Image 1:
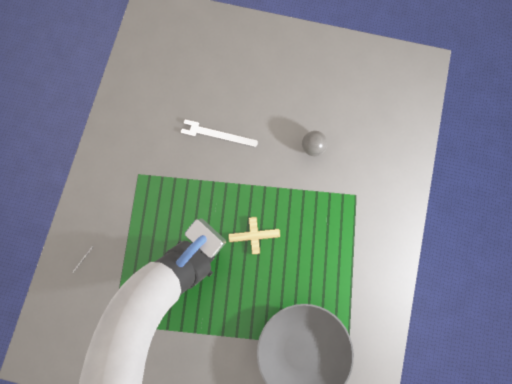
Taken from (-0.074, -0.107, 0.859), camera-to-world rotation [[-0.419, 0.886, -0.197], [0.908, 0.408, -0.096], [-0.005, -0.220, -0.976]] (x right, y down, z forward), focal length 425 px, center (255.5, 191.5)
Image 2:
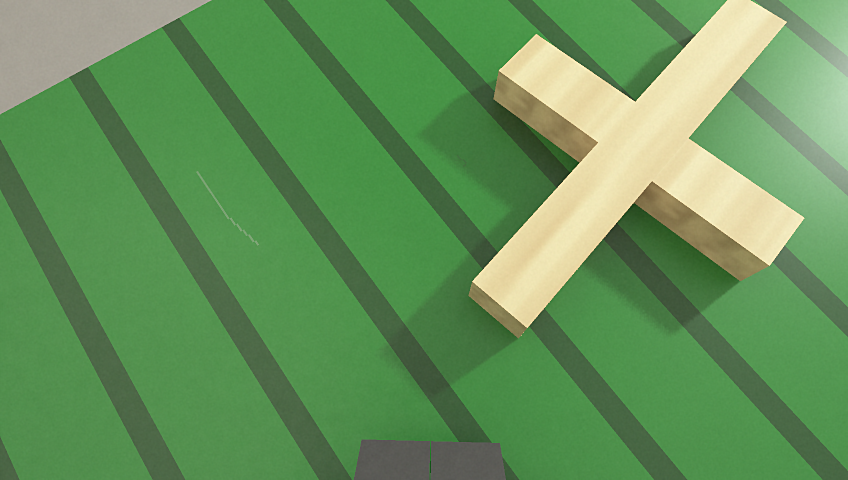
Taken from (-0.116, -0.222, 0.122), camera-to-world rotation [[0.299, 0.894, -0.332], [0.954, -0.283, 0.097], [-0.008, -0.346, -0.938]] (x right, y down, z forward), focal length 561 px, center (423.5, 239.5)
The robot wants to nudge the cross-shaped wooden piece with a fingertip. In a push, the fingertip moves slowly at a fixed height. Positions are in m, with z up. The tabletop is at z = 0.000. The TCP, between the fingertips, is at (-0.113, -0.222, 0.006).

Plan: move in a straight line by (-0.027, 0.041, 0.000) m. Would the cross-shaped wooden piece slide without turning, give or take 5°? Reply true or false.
true

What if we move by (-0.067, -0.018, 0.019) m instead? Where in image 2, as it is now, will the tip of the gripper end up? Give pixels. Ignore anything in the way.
(240, 146)
